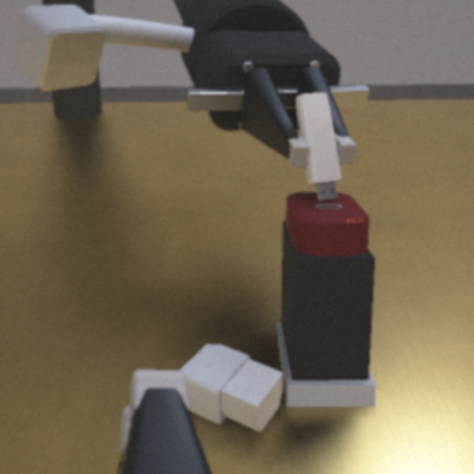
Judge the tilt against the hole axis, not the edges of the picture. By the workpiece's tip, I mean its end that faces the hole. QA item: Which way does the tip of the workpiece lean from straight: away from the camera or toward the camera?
The tip leans 18° toward the camera.
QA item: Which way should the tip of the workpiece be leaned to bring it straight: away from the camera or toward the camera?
The tip should be leaned 18° away from the camera.
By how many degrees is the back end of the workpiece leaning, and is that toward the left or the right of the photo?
11°, toward the left.
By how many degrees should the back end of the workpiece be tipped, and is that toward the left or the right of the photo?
11°, toward the right.
